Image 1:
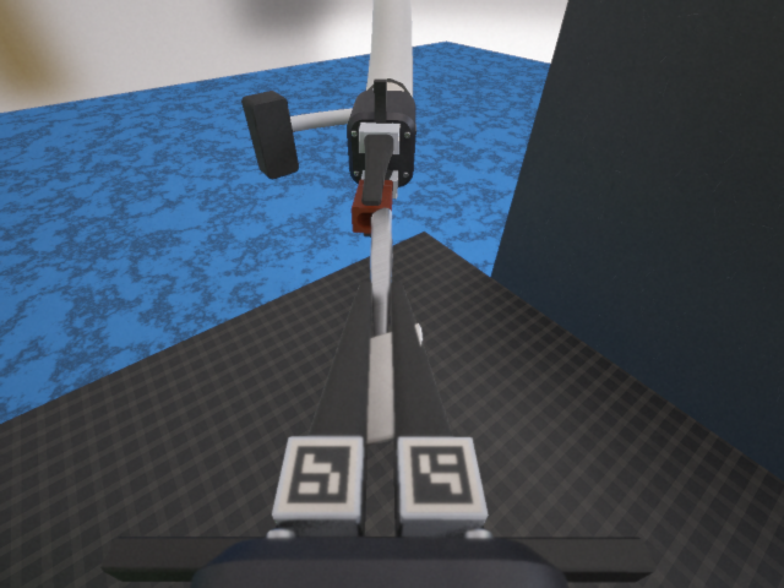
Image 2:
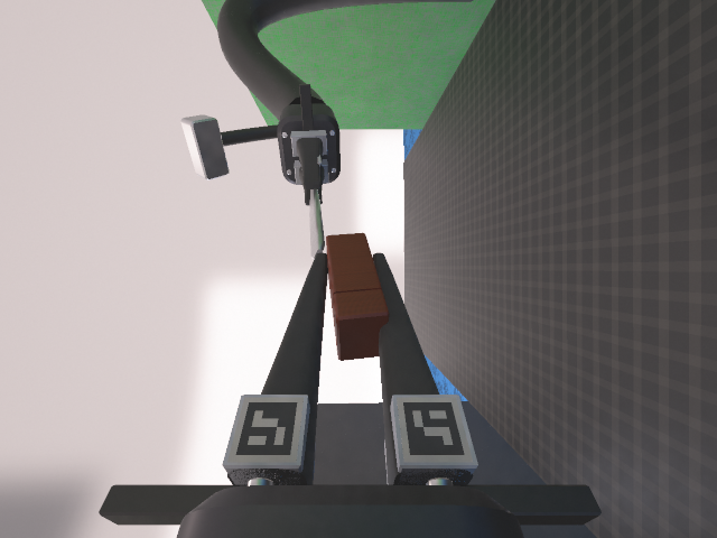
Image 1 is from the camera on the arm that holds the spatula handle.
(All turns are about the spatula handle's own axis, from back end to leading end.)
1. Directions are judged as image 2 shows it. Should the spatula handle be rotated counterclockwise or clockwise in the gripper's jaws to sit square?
counterclockwise
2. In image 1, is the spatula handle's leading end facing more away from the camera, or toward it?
away
